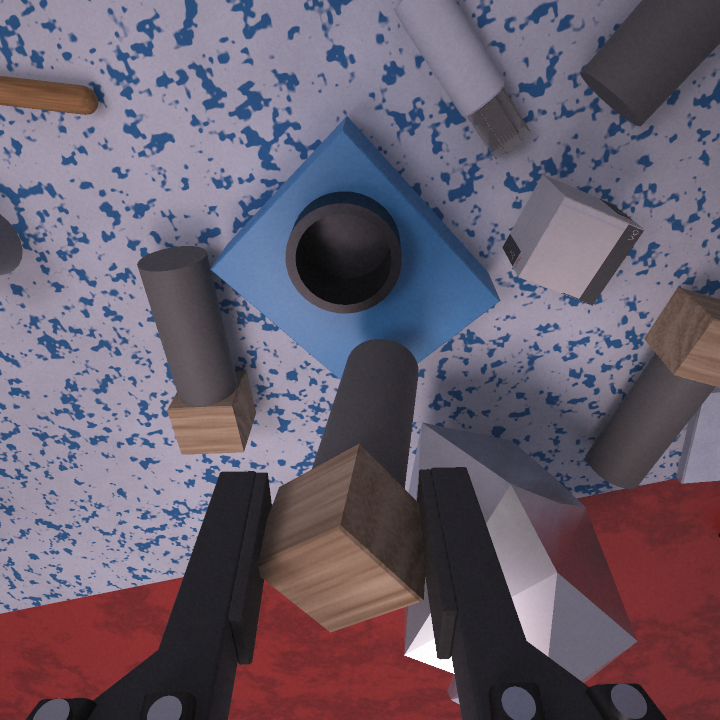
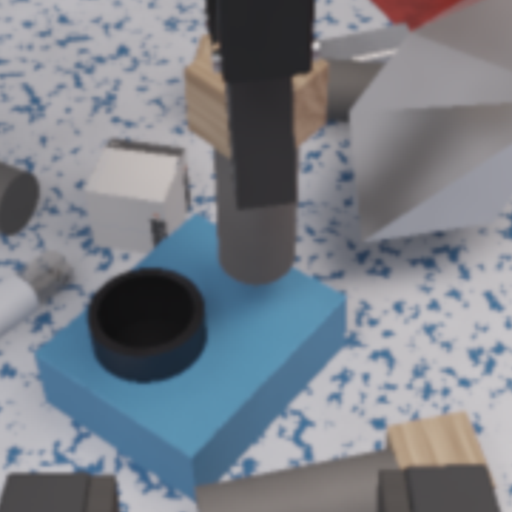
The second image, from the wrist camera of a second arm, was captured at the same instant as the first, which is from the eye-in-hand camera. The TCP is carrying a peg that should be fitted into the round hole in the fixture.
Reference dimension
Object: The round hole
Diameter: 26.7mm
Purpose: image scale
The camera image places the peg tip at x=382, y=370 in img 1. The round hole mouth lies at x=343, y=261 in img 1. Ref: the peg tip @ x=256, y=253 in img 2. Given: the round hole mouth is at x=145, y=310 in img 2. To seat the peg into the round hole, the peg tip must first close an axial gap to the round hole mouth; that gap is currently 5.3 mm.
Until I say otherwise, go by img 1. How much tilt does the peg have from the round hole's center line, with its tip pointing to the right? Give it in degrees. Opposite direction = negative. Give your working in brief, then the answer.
Tip at x=382, y=370
50 mm back along its center line: x=354, y=493
If it were straight, that would be at x=383, y=492
The difference has a component of 28.0 px to the left
At about 4.46 px/mm, that's 28.0 / 4.46 = 6.3 mm
Its tail end leans asin(6.3 / 50) = 7° that way, so its tip points to the right
Final answer: 7

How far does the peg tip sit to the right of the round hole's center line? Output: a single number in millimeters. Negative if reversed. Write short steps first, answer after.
Tip at x=382, y=370, round hole at x=343, y=261
Gap along the axis ≈ 5.3 mm
Pushed straight in, it lands at x=382, y=360
Its miss has a component of 43.8 px to the right
Scale that way ≈ 3.41 px/mm
Offset = 43.8 / 3.41 = 12.8 mm
Final answer: 12.8

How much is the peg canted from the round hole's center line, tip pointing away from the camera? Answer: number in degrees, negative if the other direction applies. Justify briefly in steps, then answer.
If it were straight, the peg would be seen about 33° from end-on
It's seen about 35° from end-on
Its tail end leans 35 - 33 = 2° further from the camera, so its tip points nearer to the camera
Final answer: -2

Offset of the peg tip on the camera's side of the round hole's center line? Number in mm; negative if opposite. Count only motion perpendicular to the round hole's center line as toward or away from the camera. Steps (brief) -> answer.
Img 1: tip at x=382, y=370, round hole at x=343, y=261
Img 2: tip at x=256, y=253, round hole at x=145, y=310
Let g be the gap along the axis, d the offset away from img 1's camera, and s the offset to the right in img 1
s ≈ 12.9 mm
In img 1 it looks 29.9 mm out along the axis: 0.38 g + 0.92 d - 0.1 s = 29.9
In img 2 it looks 11.0 mm out along the axis: 0.66 g - 0.07 d + 0.75 s = 11.0
Solving: g = 5.4 mm, d = 31.7 mm
Final answer: -31.7
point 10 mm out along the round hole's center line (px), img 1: x=341, y=276
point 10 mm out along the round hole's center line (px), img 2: x=142, y=285
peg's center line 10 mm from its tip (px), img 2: x=256, y=231
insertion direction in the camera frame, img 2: [0.02, 0.70, 0.71]
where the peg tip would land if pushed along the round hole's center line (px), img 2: x=257, y=266

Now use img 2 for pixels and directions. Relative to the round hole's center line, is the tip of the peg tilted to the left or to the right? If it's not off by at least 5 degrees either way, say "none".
none
